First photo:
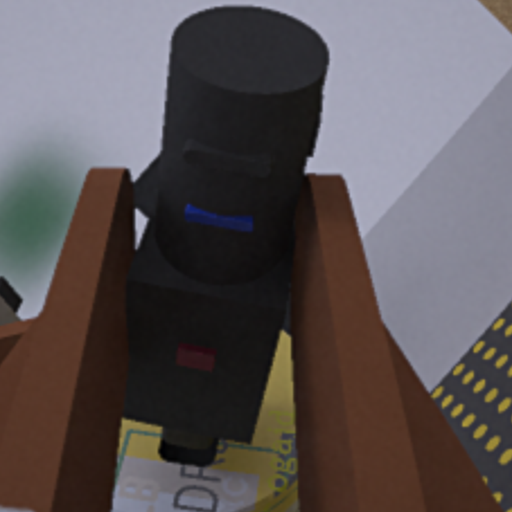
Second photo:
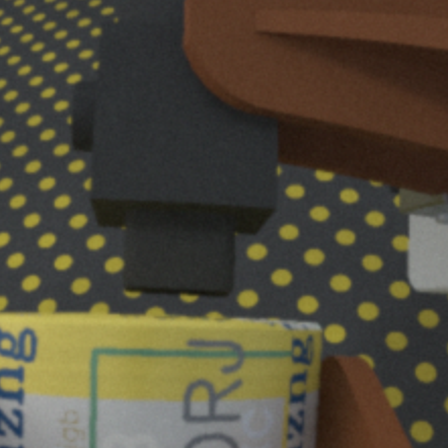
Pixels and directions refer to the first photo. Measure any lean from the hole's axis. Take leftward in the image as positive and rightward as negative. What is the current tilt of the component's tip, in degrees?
5°
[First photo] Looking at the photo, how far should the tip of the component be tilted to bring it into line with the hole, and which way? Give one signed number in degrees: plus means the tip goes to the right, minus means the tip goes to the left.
5°
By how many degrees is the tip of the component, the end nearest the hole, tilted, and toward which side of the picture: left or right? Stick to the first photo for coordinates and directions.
5° to the left
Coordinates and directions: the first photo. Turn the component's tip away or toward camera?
toward
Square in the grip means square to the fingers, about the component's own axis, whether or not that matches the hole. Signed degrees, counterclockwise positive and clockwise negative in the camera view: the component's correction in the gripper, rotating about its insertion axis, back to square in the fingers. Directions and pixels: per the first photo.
8°
